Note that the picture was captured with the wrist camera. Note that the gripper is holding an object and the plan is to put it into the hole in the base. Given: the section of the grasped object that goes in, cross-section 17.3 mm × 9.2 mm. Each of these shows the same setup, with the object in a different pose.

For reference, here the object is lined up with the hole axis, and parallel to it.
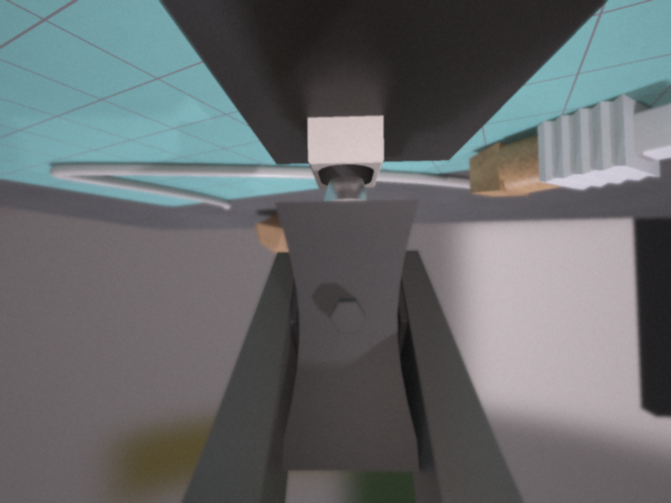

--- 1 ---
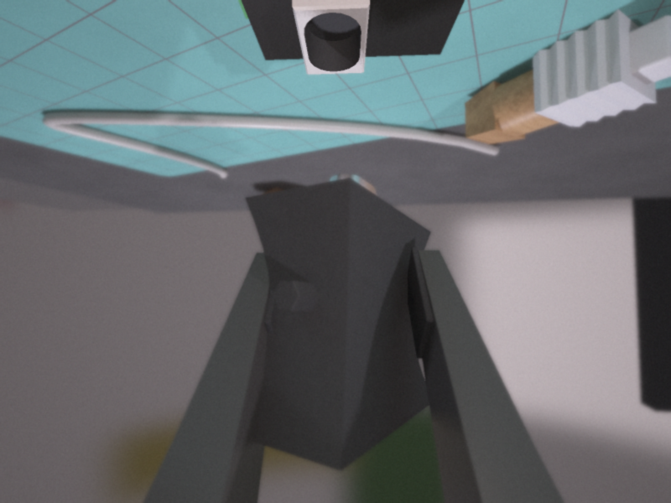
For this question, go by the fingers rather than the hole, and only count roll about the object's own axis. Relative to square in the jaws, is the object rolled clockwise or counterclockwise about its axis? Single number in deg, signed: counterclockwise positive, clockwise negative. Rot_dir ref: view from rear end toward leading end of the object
30
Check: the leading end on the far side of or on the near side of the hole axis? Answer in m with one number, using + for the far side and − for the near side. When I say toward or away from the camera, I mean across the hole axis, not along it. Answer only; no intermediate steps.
0.0046
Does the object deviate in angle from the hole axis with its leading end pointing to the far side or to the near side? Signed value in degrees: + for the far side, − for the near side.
7
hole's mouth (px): (333, 46)
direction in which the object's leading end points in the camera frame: [0.03, -0.99, 0.15]

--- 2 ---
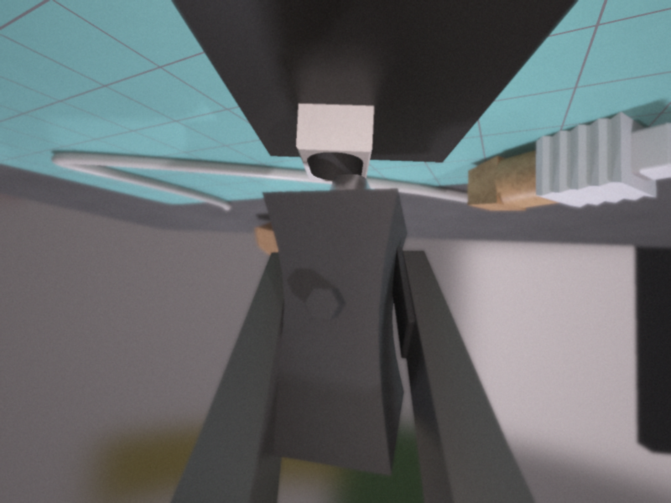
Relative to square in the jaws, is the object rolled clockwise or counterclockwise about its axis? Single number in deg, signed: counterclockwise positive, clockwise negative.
12
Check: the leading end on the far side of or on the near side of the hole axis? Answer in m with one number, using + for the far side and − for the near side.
0.0018
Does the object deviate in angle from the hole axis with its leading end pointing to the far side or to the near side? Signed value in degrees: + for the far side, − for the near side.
2
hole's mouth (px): (335, 168)
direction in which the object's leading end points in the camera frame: [0.04, -0.99, 0.11]

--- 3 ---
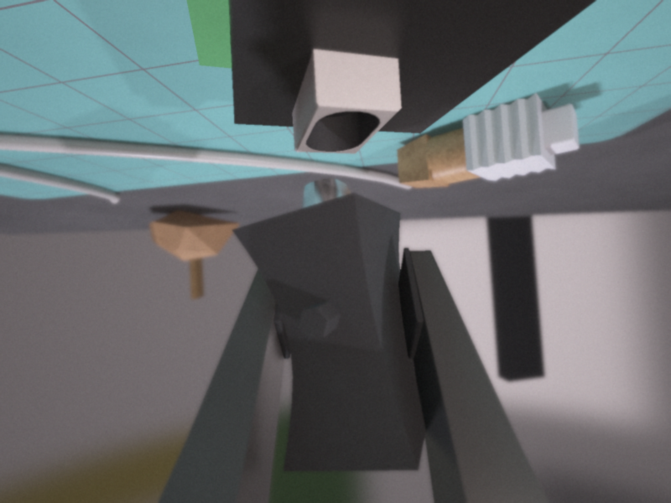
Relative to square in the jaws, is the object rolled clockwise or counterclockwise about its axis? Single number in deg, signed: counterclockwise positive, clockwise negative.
19
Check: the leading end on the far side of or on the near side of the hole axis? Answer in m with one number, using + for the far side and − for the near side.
0.0107
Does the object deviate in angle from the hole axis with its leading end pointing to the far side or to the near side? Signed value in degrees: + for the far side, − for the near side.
1
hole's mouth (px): (340, 134)
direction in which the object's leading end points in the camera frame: [-0.22, -0.97, 0.05]

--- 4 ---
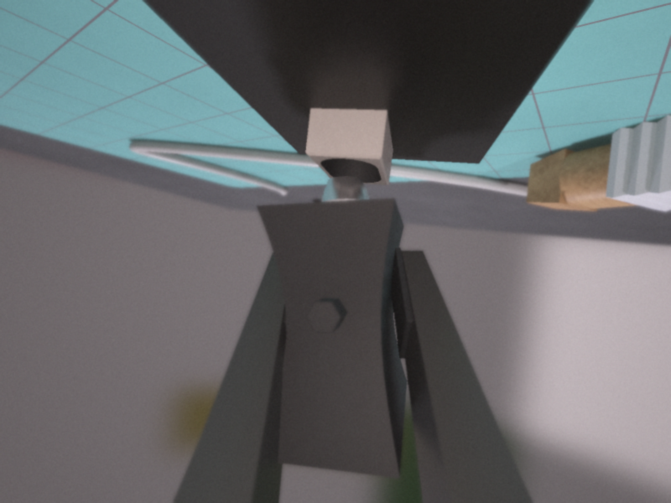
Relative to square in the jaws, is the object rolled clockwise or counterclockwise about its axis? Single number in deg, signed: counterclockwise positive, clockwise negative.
11
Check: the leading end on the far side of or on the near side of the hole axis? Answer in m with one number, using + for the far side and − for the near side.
0.0020
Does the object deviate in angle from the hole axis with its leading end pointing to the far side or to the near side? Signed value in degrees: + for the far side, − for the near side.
1
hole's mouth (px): (352, 172)
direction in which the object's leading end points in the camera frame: [-0.01, -1.00, 0.03]
